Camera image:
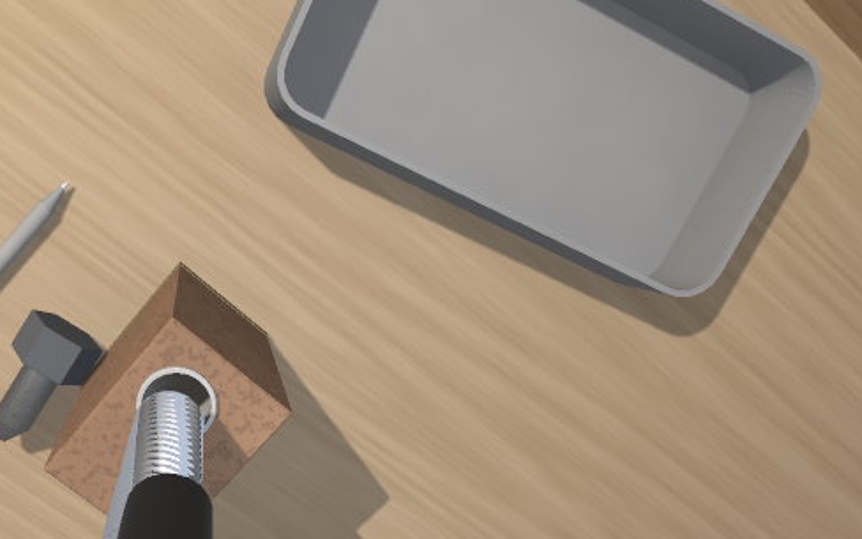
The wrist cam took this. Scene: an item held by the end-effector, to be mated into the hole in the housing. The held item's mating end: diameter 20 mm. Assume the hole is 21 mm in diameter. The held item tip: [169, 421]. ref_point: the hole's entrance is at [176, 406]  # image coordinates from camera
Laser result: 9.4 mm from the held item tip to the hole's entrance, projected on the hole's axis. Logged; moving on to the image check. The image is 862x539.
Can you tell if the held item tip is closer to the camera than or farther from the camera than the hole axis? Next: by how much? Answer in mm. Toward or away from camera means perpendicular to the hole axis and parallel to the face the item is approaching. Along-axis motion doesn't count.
farther, 1 mm
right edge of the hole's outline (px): [211, 409]
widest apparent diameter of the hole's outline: 70 px
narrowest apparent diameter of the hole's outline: 66 px
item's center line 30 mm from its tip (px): [162, 467]
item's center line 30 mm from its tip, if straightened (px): [164, 467]
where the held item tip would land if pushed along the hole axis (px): [170, 409]
